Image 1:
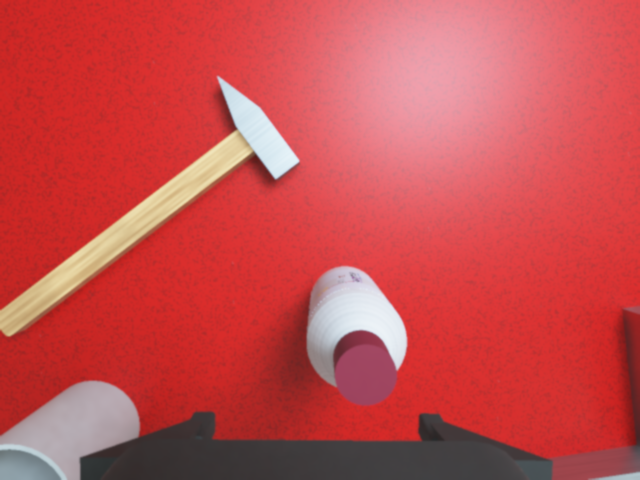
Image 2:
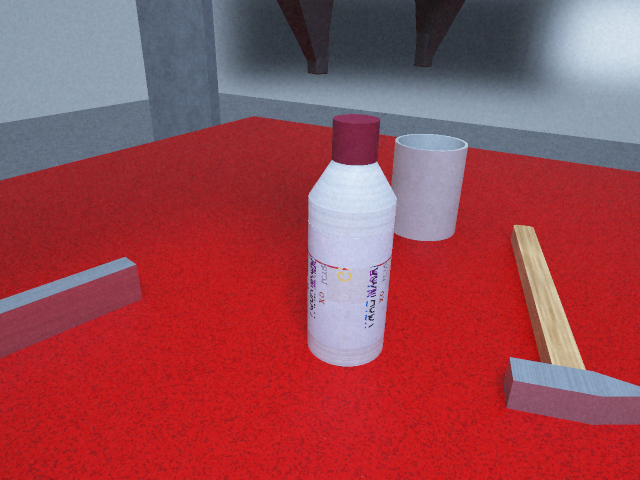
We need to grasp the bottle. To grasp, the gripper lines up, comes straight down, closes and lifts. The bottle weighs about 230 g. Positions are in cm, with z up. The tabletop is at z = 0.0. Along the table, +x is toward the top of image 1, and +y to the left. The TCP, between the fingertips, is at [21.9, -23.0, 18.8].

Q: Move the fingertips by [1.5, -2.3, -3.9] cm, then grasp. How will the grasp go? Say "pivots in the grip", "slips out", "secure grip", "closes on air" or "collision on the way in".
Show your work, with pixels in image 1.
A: Open fingertips: [283, 353] and [449, 354]
Their height above the table: 14.9 cm
Way in: clear.
The fingers overlap it by 1.3 cm from their tips.
Width at the pads: 2.7 cm
Once gripped, the pads press on it about 10° from head-on.
Weight: about 230 g
Center of mass: [350, 321], 0.5 cm horizontally from the middle of where it's gripped
The pads can hold that.
Answer: secure grip

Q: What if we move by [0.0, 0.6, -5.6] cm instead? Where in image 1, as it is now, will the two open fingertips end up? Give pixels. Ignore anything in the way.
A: [229, 370] and [382, 371]

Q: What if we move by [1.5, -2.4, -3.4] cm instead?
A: [284, 356] and [453, 357]

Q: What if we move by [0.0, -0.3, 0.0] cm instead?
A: [223, 422] and [425, 423]
